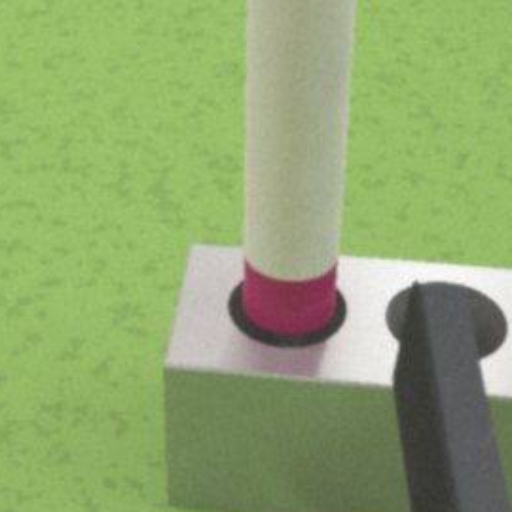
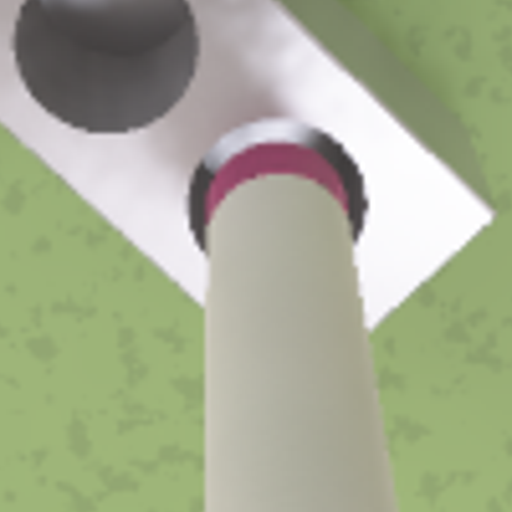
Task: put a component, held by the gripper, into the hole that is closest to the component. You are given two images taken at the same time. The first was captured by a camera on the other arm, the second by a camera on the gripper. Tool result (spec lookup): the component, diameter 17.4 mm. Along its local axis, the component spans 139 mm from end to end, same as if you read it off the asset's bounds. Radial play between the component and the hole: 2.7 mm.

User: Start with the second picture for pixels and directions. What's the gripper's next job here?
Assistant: It's lined up and straight, so guide it straight in.

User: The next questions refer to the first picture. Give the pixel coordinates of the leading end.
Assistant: (288,306)

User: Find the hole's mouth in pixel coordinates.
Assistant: (287,306)

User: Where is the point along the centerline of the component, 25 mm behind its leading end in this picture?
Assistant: (293,201)

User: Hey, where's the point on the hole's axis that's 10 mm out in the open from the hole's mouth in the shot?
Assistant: (289,266)

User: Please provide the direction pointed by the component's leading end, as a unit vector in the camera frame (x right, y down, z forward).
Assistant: [0.02, 0.82, 0.56]

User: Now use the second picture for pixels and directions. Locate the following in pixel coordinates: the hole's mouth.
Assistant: (277,205)

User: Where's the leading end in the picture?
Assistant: (276,204)

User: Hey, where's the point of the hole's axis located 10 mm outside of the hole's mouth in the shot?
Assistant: (279,233)

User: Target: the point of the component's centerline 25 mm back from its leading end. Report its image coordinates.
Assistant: (281,276)

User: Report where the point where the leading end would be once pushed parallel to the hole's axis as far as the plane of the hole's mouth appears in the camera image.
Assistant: (276,204)

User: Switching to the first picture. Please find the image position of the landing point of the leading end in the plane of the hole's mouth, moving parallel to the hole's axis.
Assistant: (288,306)
